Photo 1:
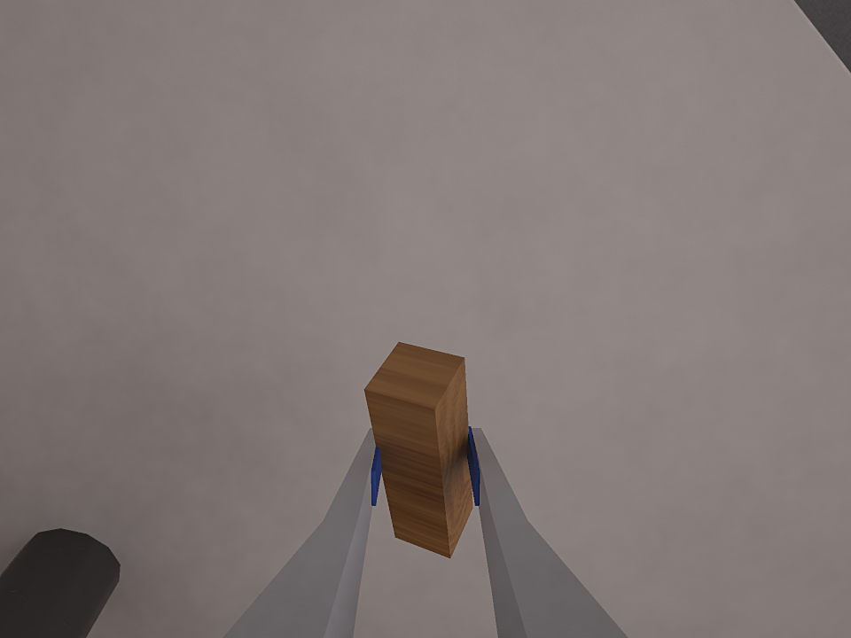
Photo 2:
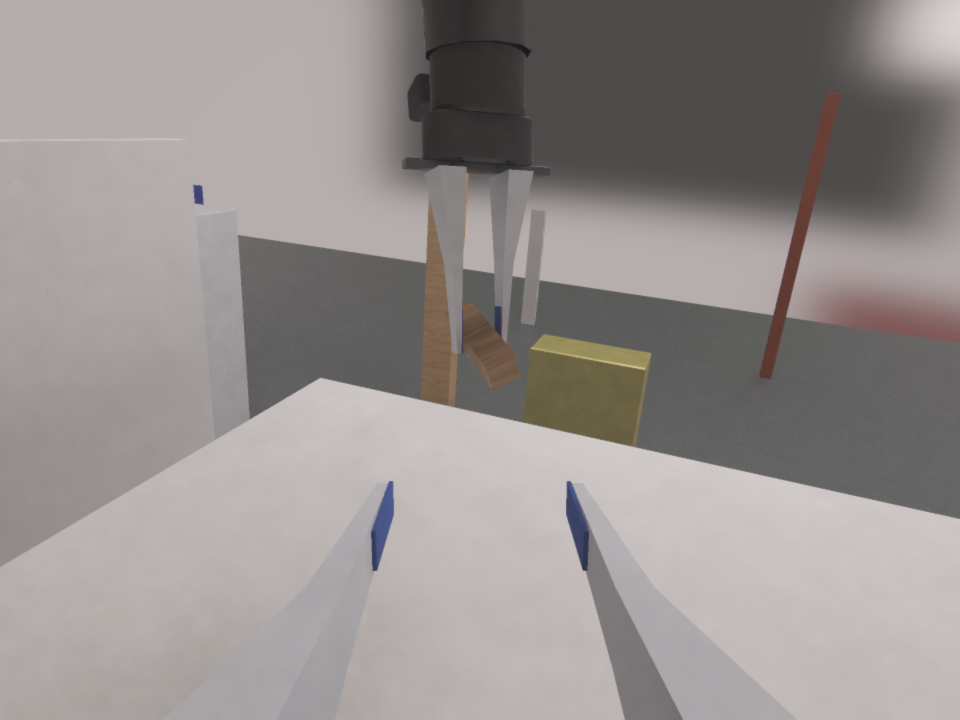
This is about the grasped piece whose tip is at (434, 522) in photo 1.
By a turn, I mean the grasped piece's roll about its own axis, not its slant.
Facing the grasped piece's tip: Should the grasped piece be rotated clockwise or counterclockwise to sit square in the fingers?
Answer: Clockwise

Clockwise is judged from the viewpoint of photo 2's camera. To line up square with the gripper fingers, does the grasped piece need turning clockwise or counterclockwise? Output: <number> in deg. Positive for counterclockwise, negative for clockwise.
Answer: -25
